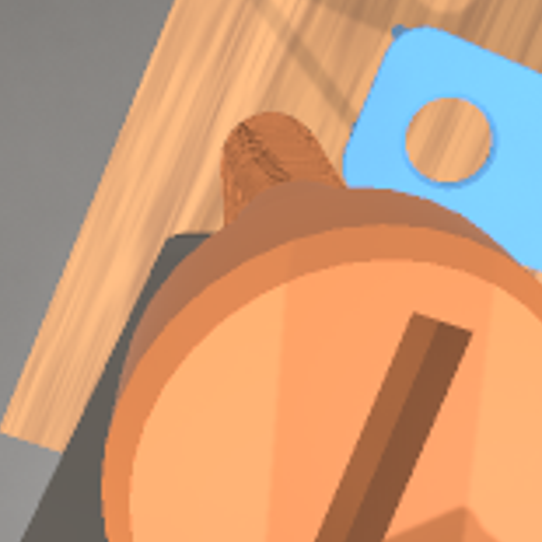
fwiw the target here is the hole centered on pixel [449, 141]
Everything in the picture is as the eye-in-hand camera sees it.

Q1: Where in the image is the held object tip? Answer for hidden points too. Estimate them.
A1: (270, 158)

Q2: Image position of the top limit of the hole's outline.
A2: (449, 97)

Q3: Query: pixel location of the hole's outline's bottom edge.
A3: (449, 184)

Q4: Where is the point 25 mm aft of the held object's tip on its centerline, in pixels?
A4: (279, 185)

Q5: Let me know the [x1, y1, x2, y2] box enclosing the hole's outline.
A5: [405, 97, 492, 184]

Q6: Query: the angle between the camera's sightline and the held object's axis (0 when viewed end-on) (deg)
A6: 12

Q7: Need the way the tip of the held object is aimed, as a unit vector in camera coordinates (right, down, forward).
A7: [-0.26, -0.18, 0.95]

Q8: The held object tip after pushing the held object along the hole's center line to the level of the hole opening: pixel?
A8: (279, 141)

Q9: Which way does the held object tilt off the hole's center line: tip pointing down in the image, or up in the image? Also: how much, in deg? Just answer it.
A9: 2° up

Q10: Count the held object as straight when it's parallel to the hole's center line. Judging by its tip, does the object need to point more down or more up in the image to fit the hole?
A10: down

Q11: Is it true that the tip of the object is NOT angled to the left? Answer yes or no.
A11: no
